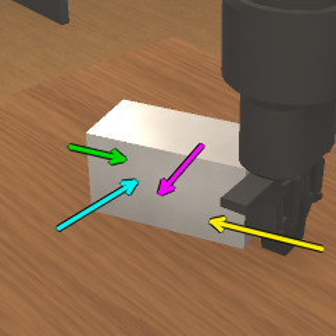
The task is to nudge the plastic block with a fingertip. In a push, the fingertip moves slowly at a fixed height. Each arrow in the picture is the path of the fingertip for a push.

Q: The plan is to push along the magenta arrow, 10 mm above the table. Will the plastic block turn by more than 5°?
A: Yes.
